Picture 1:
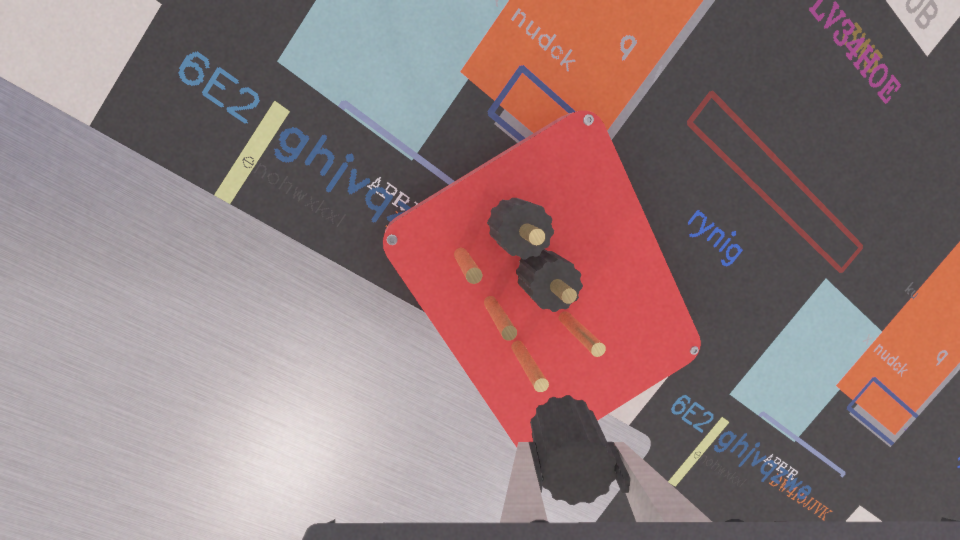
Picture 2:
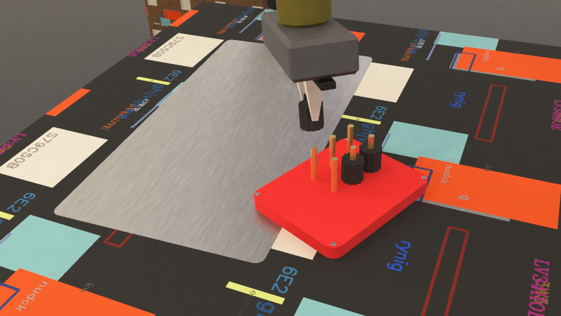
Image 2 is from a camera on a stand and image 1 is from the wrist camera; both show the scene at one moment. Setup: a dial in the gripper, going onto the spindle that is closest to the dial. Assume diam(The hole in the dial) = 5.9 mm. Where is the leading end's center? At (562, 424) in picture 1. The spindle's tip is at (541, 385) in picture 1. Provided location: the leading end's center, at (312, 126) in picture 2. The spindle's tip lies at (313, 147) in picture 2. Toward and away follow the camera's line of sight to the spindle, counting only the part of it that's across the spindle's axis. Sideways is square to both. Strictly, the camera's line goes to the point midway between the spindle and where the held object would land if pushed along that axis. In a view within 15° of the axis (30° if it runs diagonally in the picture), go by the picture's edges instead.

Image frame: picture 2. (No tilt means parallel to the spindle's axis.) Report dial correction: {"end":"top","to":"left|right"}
{"end":"top","to":"right"}
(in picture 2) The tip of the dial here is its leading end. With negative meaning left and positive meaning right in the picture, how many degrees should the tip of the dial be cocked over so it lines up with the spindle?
-3°
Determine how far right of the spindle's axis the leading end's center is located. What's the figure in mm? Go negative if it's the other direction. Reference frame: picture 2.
-1.4
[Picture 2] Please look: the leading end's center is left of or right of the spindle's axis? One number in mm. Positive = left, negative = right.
1.4
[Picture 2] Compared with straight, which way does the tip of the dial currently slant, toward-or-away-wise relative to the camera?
Toward the camera
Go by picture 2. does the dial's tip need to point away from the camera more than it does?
yes
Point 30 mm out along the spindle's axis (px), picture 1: (571, 434)
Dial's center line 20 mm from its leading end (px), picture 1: (577, 467)
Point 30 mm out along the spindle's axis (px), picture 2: (313, 118)
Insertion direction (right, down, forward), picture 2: [0.04, 0.81, 0.58]
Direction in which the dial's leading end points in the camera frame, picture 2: [0.08, 0.89, 0.45]
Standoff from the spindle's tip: 22.4 mm
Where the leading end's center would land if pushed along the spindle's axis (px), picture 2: (312, 147)
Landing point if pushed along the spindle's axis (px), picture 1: (541, 388)
